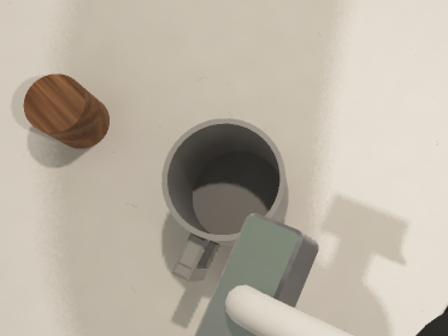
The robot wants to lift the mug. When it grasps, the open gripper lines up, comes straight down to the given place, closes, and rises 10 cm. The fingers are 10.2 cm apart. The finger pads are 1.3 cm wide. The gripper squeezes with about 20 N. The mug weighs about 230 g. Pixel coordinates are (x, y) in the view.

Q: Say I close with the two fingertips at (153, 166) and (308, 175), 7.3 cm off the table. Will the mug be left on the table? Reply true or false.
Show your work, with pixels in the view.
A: Way in: clear.
The fingers overlap it by 2.5 cm from their tips.
Width at the pads: 7.4 cm
Once gripped, the pads press on it head-on.
Weight: about 230 g
Center of mass: (229, 197), 1.5 cm horizontally from the middle of where it's gripped
The pads can hold that.
Answer: false
